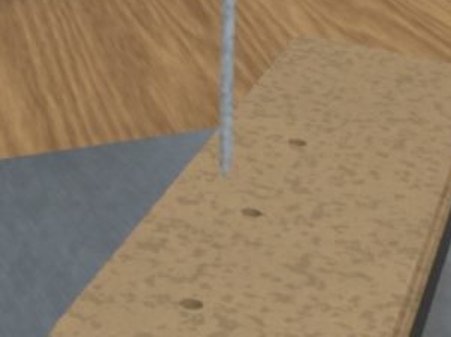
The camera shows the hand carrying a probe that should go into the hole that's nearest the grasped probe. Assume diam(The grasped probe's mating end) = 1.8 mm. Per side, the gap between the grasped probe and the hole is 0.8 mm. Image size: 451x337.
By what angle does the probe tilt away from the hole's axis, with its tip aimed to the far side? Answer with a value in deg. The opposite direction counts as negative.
-9
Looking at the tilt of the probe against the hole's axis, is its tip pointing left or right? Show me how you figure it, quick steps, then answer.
Tip at (224, 179)
20 mm back along its center line: (227, 31)
If it were straight, that would be at (244, 37)
The difference has a component of 18.3 px left
At about 7.65 px/mm, that's 18.3 / 7.65 = 2.4 mm
Its rear end leans asin(2.4 / 20) = 7° that way, so its tip points right
Answer: right
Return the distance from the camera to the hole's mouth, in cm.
20.3 cm
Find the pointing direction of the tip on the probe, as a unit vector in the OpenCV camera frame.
[-0.01, 0.93, 0.36]
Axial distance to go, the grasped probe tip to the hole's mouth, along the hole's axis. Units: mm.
20.1 mm
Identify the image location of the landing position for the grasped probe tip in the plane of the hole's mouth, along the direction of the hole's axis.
(206, 308)
